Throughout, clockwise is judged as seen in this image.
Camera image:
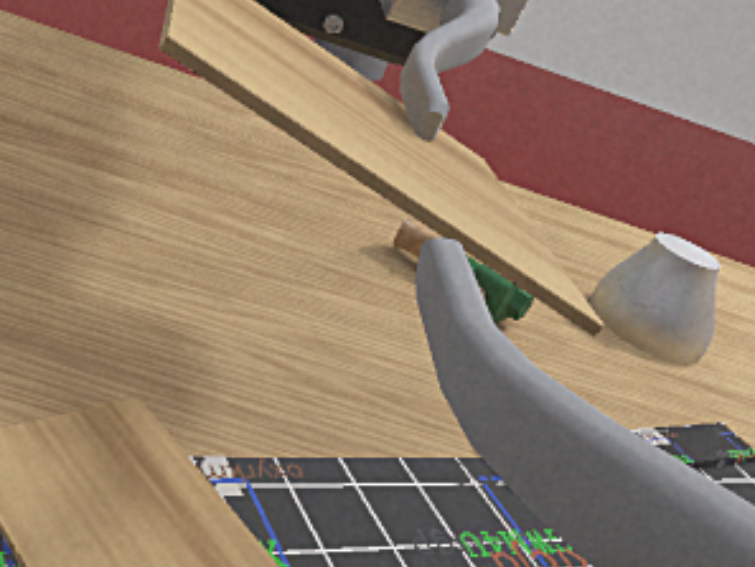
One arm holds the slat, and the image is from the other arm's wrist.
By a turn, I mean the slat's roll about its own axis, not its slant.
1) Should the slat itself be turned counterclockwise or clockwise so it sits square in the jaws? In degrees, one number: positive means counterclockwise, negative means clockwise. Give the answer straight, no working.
+16
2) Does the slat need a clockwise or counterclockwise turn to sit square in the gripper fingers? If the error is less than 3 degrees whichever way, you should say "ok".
counterclockwise
